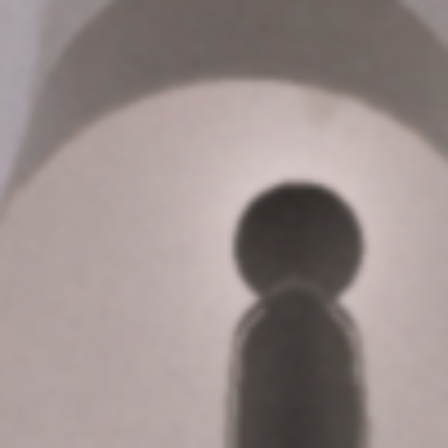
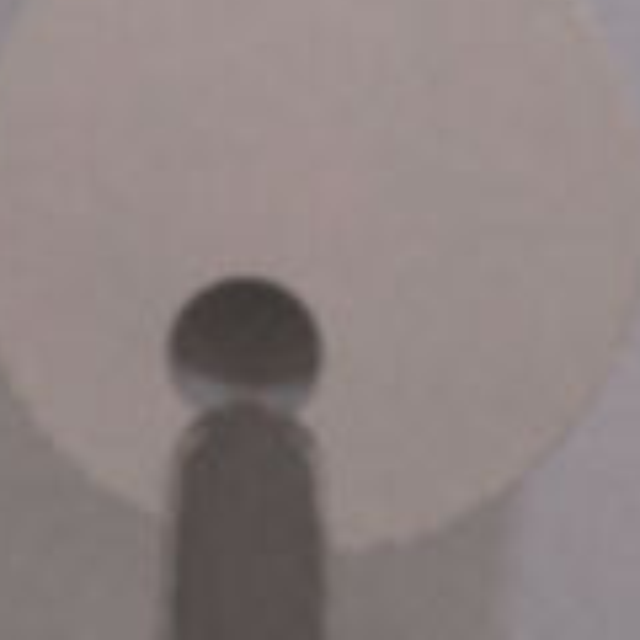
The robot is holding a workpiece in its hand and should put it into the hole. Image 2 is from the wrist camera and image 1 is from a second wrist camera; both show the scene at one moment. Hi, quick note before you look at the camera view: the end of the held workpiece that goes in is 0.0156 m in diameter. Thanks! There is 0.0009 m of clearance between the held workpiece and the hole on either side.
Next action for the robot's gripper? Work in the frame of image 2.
It's lined up and straight, so guide it straight in.
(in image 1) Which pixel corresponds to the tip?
[297, 287]
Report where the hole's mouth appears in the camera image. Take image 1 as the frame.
[298, 246]
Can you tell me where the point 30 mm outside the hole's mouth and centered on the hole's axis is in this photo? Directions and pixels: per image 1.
[299, 389]
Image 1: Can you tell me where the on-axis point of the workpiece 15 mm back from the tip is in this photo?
[297, 359]
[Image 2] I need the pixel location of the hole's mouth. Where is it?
[244, 355]
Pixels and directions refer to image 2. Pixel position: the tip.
[246, 402]
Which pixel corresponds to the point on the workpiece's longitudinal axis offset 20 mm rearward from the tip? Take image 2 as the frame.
[246, 516]
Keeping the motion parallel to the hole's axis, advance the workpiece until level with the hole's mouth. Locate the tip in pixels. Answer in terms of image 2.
[246, 355]
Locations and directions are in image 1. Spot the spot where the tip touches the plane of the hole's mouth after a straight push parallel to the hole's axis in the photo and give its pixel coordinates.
[297, 246]
